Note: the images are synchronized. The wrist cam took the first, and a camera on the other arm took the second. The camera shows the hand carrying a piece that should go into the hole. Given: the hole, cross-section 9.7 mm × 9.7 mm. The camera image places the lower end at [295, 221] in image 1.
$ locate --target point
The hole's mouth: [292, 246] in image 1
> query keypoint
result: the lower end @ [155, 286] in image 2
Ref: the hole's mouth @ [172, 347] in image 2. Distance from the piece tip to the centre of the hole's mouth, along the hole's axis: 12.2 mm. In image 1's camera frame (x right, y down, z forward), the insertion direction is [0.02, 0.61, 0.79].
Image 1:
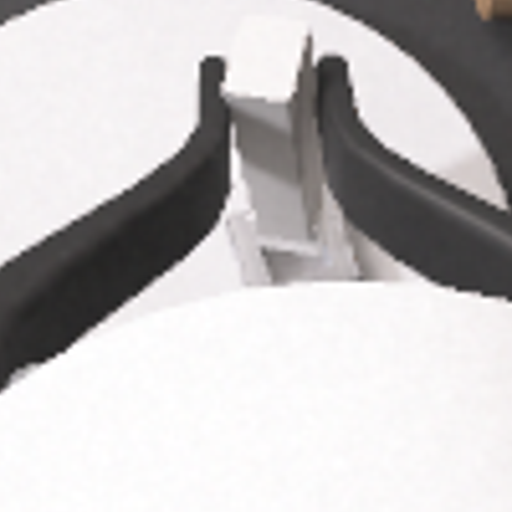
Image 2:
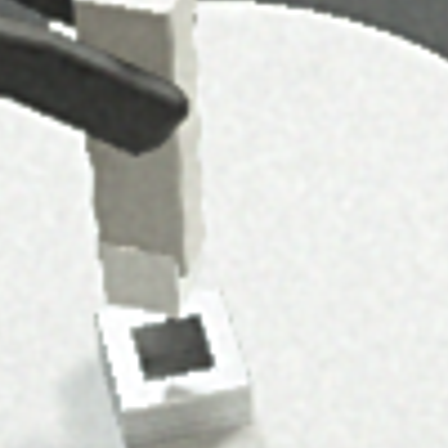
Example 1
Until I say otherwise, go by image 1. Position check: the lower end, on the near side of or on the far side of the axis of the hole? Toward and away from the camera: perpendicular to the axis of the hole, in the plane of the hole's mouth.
Near side
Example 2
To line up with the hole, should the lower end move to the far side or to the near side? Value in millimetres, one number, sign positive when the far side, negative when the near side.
2
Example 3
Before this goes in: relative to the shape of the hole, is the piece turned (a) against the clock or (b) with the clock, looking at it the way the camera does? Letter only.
b
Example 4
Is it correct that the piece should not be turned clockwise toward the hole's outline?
Yes
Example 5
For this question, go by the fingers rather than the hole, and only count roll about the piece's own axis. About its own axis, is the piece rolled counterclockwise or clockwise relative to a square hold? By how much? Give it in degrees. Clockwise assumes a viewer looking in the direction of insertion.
15° clockwise
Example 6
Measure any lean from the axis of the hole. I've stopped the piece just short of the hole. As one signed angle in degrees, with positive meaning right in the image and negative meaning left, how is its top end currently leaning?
-4°
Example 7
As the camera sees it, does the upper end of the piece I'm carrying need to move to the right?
Yes
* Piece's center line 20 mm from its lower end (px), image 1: [284, 159]
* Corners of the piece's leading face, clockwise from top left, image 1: [271, 188], [332, 198], [320, 256], [258, 245]
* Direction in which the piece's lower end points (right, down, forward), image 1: [0.09, 0.59, 0.80]
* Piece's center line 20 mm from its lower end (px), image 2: [146, 164]
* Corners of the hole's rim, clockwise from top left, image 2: [126, 326], [200, 311], [219, 369], [143, 384]
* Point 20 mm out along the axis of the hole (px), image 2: [167, 241]
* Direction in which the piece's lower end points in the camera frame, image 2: [0.03, 0.70, 0.71]
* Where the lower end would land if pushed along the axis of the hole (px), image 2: [158, 349]
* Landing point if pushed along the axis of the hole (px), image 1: [296, 257]
